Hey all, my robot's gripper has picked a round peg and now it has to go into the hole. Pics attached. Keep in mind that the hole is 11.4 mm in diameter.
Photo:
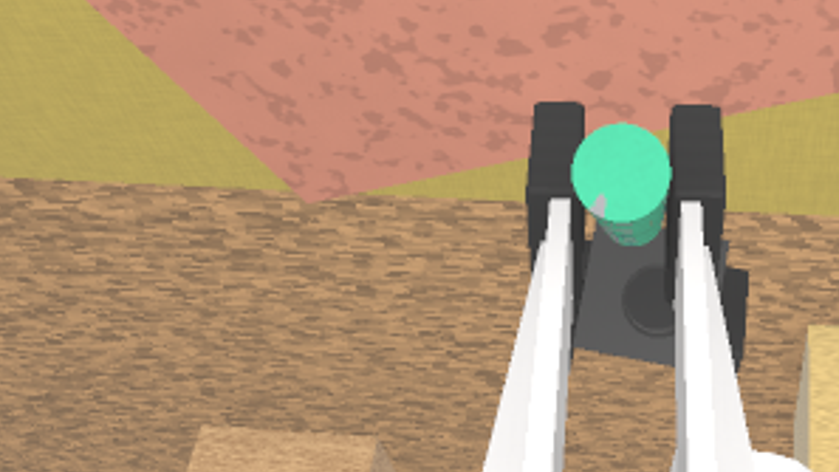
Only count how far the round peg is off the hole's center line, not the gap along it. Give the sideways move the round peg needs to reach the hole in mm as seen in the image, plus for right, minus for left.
+5 mm
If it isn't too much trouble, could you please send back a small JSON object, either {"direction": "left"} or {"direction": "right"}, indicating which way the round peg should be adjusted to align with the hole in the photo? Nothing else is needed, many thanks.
{"direction": "right"}
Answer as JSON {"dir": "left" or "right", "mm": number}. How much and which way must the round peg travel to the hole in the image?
{"dir": "right", "mm": 5}
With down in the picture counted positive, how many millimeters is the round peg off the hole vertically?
-14 mm
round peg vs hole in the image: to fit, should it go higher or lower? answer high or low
low
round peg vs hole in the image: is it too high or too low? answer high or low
high
